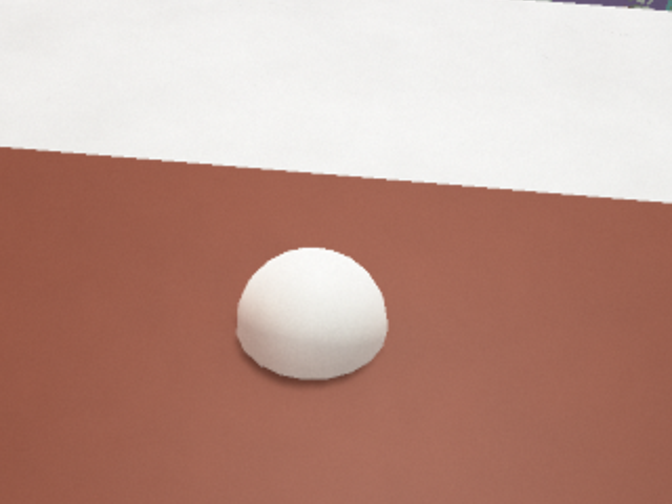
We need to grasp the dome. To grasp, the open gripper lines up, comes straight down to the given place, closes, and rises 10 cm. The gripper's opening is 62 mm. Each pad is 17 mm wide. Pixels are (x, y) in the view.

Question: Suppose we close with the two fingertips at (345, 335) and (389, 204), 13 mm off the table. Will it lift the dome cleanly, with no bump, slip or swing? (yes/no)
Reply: no
